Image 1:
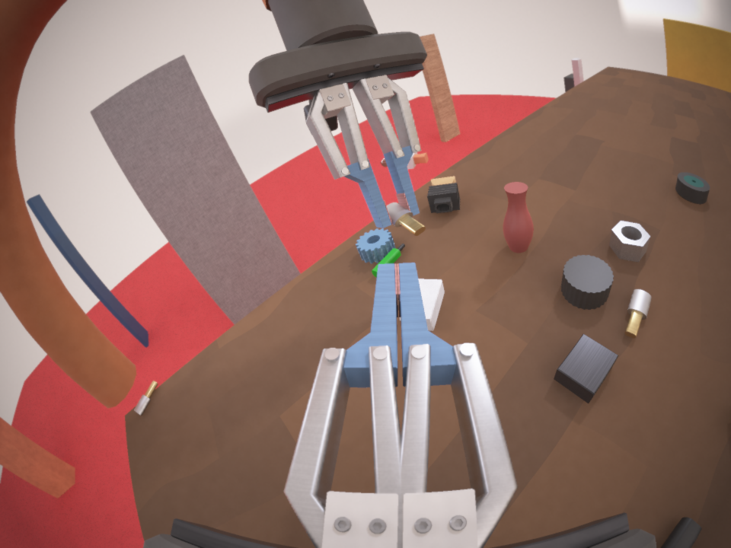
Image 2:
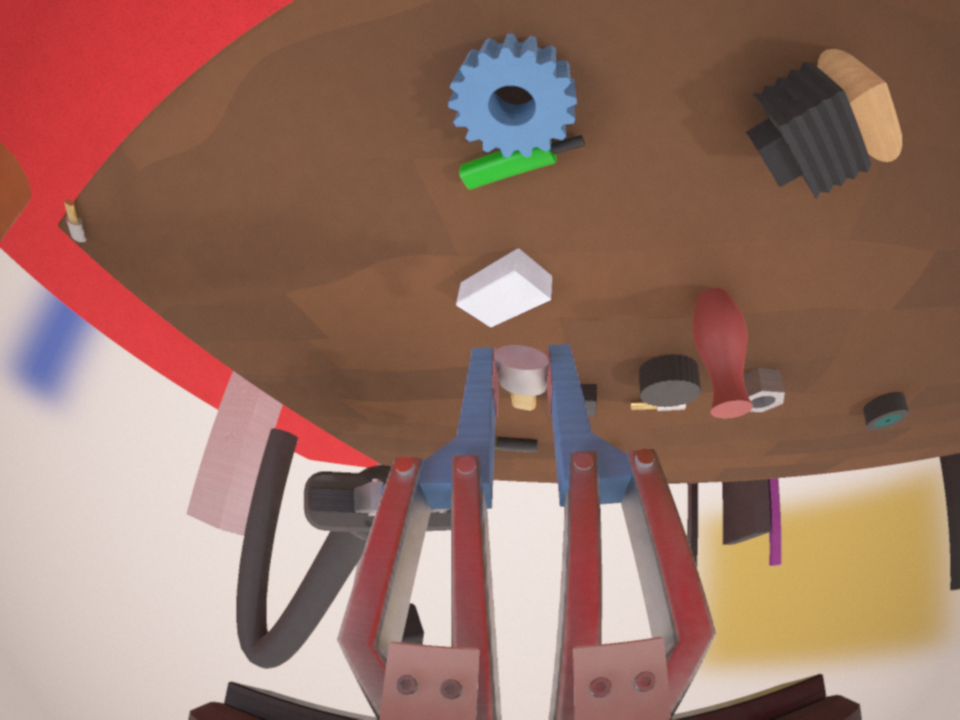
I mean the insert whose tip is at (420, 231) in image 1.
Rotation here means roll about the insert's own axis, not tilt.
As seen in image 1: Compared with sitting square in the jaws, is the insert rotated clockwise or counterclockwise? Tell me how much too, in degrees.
Counterclockwise, 13.2°

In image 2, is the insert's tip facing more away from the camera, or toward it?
Away

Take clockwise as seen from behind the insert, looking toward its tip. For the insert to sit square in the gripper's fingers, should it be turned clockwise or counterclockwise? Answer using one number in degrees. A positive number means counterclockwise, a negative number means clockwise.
13.2

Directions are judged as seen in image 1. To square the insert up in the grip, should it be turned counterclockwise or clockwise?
Clockwise
